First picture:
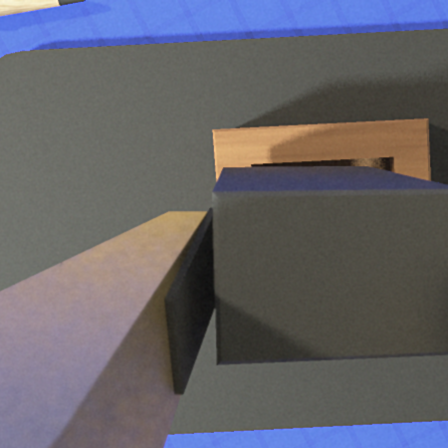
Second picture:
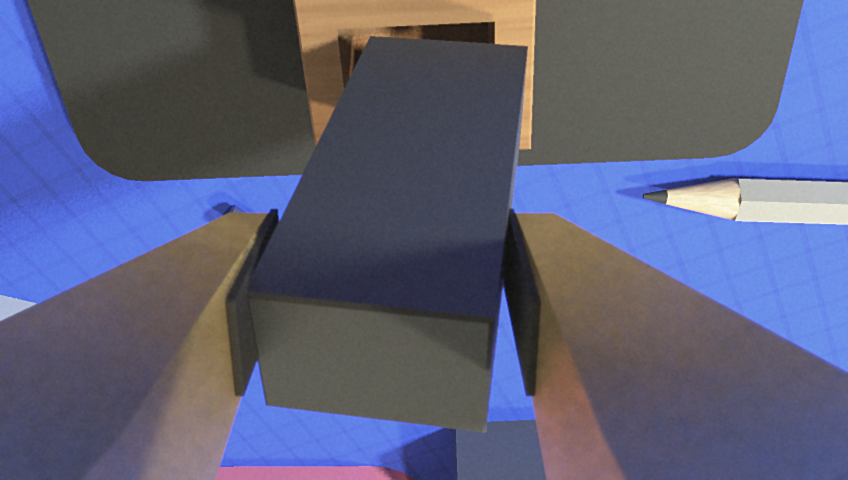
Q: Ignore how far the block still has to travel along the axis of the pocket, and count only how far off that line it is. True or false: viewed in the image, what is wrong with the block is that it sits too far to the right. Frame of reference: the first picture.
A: False

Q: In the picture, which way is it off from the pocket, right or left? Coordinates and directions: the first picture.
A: left

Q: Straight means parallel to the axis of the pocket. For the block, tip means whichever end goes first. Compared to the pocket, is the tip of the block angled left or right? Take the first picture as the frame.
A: Left.

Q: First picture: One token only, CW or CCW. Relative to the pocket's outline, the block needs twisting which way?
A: CCW

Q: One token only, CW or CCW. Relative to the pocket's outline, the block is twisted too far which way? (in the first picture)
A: CW

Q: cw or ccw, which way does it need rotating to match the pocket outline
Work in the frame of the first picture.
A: ccw
